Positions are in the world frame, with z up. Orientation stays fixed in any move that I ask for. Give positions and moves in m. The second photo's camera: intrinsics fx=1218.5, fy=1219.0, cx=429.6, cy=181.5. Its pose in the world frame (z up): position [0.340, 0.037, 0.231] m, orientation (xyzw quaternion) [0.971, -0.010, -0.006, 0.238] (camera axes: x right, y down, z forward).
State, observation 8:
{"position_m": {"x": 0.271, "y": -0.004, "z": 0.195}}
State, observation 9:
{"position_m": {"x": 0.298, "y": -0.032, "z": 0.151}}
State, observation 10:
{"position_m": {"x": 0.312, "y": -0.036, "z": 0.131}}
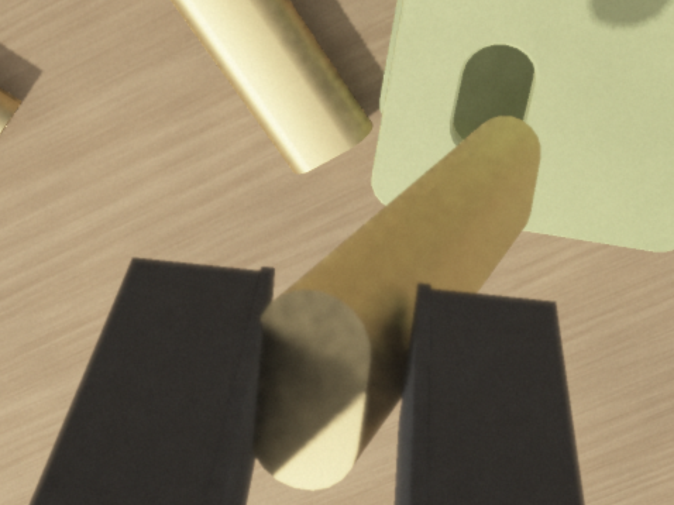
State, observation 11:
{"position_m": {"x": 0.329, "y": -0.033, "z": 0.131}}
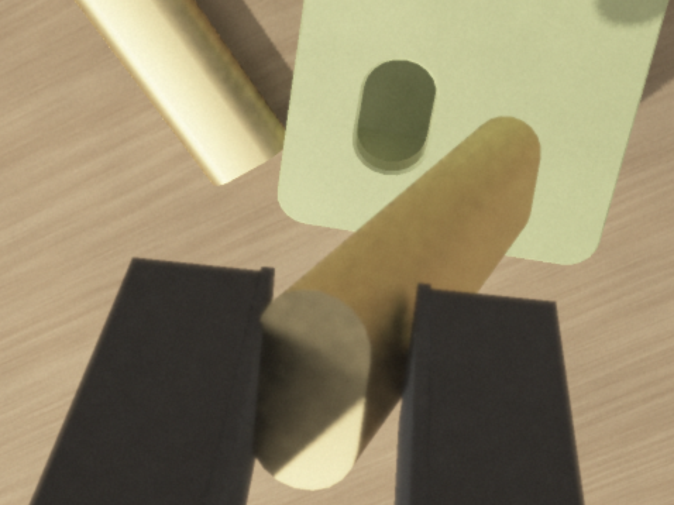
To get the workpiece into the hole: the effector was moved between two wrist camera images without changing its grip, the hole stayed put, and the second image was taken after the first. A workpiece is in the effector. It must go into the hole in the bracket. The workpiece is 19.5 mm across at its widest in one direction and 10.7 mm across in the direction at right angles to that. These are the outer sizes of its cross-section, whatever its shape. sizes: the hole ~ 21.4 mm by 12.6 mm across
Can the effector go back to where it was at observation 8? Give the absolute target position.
{"x": 0.271, "y": -0.004, "z": 0.195}
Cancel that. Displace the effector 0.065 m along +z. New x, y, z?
{"x": 0.329, "y": -0.033, "z": 0.196}
